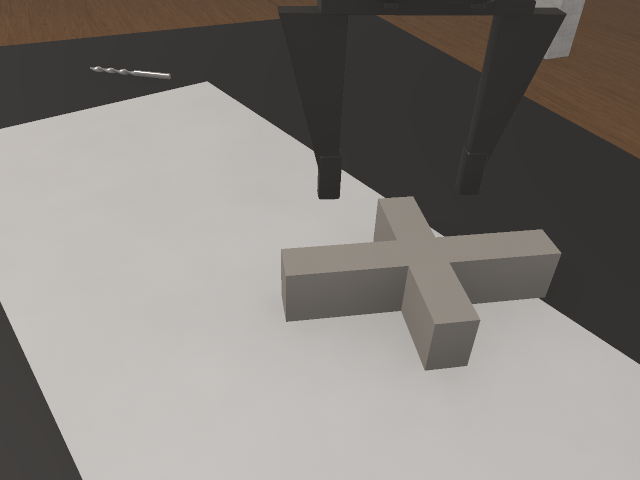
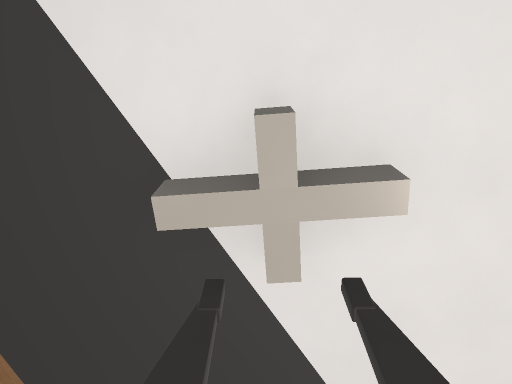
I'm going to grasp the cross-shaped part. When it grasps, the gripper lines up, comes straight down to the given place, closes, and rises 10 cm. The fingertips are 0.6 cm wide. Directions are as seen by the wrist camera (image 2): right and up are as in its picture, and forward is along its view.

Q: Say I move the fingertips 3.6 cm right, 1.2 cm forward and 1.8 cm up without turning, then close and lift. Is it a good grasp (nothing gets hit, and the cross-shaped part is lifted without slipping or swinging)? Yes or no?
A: No

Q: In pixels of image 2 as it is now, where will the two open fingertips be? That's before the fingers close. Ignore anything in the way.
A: [292, 246] and [401, 245]
